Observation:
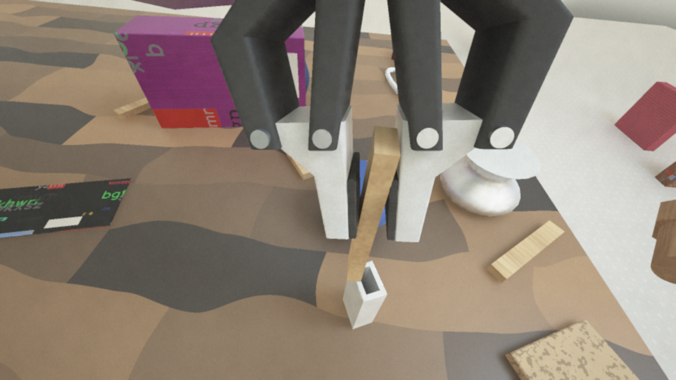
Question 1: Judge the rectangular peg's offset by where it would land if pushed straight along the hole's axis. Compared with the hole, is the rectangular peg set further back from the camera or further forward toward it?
Further back
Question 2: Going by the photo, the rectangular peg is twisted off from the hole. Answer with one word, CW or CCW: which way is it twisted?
CW
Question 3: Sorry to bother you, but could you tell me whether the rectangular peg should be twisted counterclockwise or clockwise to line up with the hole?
Counterclockwise
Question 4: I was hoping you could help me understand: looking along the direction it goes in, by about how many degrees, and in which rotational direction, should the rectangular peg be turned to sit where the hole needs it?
24° counterclockwise
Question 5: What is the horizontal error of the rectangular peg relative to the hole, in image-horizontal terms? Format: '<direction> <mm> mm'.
left 7.1 mm
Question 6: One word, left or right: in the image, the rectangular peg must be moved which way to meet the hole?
right
